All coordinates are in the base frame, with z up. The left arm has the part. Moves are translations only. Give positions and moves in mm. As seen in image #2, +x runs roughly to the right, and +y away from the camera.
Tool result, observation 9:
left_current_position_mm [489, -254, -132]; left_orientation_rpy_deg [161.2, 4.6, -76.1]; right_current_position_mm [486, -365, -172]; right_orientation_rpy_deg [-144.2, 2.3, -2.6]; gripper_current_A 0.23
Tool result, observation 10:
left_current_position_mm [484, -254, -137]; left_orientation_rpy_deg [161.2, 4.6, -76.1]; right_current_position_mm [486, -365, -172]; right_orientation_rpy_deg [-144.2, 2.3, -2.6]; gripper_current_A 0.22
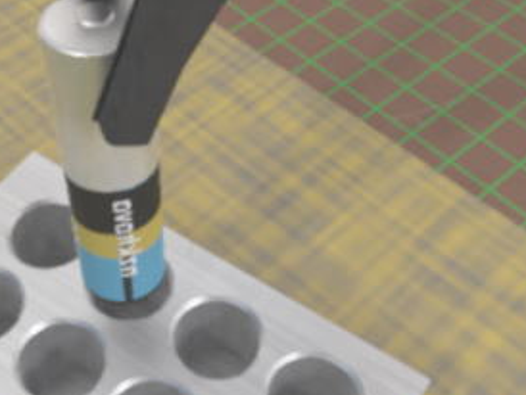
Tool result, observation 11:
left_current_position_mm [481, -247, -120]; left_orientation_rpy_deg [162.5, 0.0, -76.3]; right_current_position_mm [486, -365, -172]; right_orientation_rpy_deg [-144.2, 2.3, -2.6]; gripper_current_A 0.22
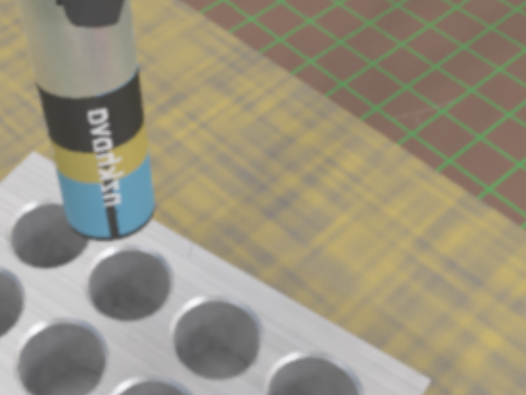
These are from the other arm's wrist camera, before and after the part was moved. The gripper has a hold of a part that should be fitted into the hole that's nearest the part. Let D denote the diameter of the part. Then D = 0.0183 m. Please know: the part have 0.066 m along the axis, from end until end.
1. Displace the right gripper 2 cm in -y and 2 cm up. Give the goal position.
[486, -385, -152]
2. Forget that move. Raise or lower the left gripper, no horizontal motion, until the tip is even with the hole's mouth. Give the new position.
[481, -247, -151]
